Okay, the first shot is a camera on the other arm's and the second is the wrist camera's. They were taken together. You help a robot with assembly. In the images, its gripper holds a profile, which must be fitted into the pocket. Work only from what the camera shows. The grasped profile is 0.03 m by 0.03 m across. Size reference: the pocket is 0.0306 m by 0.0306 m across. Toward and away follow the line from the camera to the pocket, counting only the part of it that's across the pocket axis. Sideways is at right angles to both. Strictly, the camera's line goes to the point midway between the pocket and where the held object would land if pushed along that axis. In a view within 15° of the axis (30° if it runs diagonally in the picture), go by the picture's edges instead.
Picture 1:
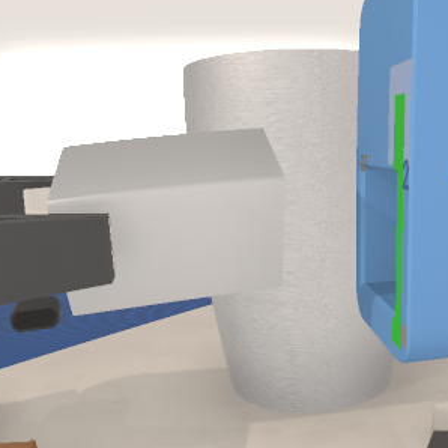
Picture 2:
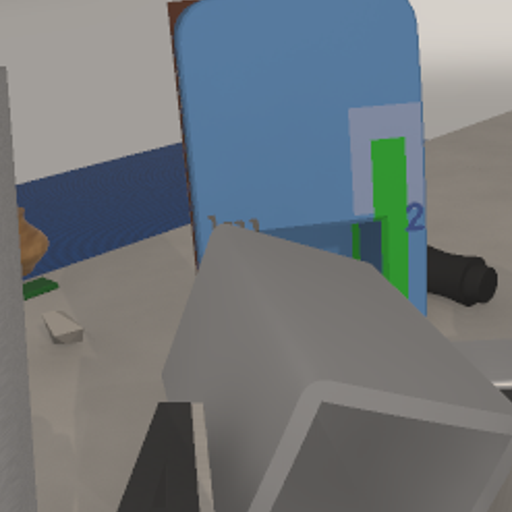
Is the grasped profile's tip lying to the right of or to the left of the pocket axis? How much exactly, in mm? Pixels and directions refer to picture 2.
Left, 8.7 mm

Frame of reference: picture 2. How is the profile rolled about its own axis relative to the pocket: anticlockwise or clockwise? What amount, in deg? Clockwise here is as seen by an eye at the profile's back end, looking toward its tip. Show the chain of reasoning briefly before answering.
Across its tip, its midline runs from (239, 400) to (301, 244)
Matched to the pocket, that would run from (273, 400) to (264, 242)
So it's rolled about 24° clockwise
Final answer: Clockwise, 24°

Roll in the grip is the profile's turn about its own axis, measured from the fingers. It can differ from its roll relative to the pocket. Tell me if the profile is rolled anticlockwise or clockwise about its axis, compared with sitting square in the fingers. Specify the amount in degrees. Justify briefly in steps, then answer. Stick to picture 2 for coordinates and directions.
Across its tip, its midline runs from (239, 400) to (301, 244)
Square in the fingers, that would run from (264, 401) to (274, 241)
So it's rolled about 18° clockwise
Final answer: Clockwise, 18°

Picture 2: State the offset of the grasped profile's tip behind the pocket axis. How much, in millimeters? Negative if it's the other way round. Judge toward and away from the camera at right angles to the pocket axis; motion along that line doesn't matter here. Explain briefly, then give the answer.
Picture 2: tip at (269, 325), pocket at (311, 302)
Picture 1: tip at (270, 205), pocket at (375, 235)
Let g be the gap along the axis, d the offset away from picture 2's camera, and s the offset to the right in picture 2
s ≈ -8.7 mm
In picture 2 it looks 0.2 mm out along the axis: 0.41 g + 0.91 d + 0.06 s = 0.2
In picture 1 it looks 25.7 mm out along the axis: 0.97 g - 0.04 d - 0.25 s = 25.7
Solving: g = 23.8 mm, d = -9.9 mm
Final answer: -9.9

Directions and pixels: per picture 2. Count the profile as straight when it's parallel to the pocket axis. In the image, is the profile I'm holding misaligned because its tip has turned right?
No

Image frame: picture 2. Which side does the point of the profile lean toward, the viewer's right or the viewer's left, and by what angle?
The viewer's left, 5°

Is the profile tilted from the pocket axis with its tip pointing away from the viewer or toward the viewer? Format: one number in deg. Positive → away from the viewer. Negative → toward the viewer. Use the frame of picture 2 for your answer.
-4

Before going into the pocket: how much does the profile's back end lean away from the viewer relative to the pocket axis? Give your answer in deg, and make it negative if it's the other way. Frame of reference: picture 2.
4
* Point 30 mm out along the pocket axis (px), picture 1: (248, 241)
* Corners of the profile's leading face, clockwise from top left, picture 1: (261, 125), (285, 178), (282, 290), (259, 225)
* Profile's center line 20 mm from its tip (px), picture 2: (302, 383)
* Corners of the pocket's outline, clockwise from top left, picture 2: (230, 239), (382, 222), (384, 360), (242, 378)
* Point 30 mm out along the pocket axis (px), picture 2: (344, 369)
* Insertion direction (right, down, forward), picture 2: [0.00, -0.25, 0.97]
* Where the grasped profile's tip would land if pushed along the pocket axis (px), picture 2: (253, 277)
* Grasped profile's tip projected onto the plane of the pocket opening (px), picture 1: (364, 201)

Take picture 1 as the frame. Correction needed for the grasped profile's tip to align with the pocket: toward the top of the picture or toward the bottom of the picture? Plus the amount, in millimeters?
Down, 8.4 mm

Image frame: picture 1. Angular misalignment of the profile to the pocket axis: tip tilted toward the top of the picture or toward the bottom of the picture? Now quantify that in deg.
Up, 3°
